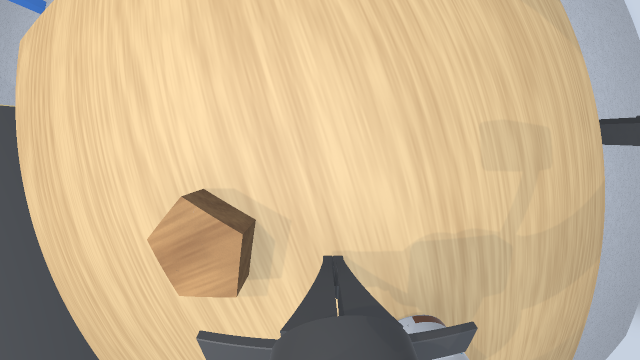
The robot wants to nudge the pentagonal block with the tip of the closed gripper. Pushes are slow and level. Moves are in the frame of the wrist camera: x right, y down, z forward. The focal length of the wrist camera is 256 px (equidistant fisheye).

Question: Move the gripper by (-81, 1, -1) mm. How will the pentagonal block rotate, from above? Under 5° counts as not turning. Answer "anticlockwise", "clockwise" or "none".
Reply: clockwise

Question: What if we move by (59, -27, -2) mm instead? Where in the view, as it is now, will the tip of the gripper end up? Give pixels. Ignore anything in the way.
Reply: (418, 221)

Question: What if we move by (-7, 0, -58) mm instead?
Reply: (324, 299)

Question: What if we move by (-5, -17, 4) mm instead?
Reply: (325, 235)

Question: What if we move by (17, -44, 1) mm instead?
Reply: (358, 196)

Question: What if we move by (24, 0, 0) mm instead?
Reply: (367, 260)
